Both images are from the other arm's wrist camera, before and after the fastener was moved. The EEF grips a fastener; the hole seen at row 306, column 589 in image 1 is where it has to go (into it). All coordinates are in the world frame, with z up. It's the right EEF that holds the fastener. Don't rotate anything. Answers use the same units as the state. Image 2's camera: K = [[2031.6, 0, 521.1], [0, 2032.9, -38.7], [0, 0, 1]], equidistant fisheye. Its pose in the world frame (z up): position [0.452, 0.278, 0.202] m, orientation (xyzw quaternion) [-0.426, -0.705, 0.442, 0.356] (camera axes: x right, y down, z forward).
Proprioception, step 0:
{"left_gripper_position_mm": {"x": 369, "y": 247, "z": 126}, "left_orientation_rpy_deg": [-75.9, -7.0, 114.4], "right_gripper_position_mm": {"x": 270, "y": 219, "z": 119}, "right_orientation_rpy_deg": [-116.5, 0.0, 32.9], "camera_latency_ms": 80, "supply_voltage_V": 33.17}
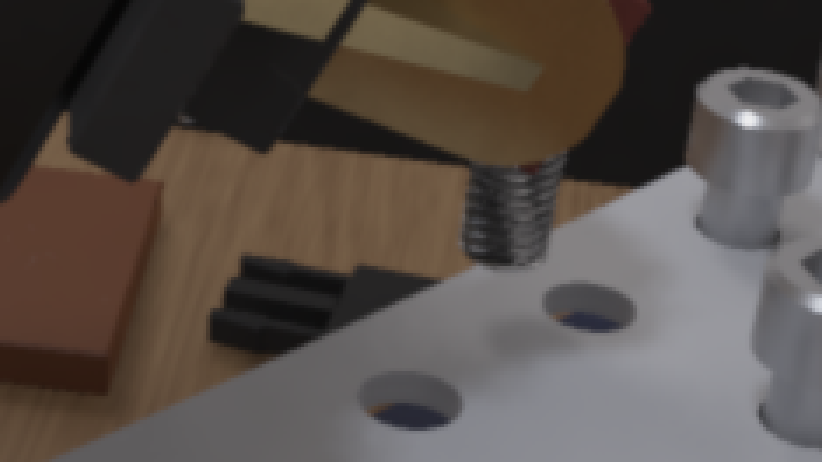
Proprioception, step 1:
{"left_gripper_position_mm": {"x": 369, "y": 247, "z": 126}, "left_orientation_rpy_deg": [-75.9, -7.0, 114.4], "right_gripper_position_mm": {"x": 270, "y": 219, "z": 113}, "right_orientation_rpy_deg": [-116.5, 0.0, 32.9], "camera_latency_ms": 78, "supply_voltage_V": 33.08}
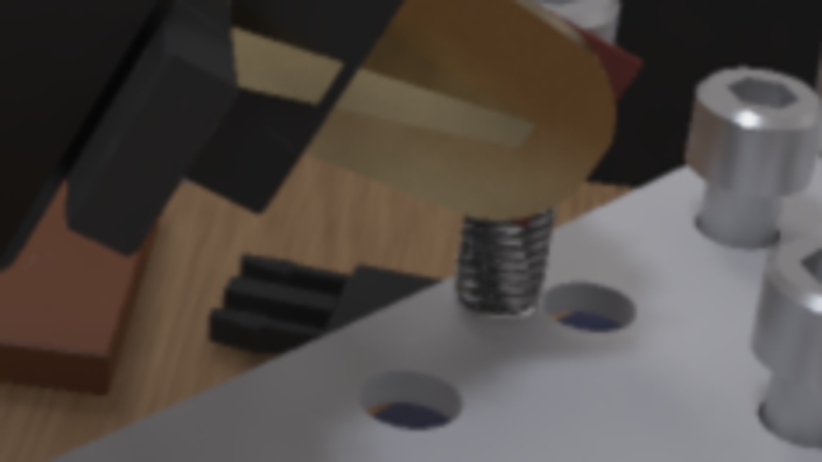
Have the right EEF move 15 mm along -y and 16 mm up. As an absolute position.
{"x": 270, "y": 204, "z": 129}
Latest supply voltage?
33.08 V
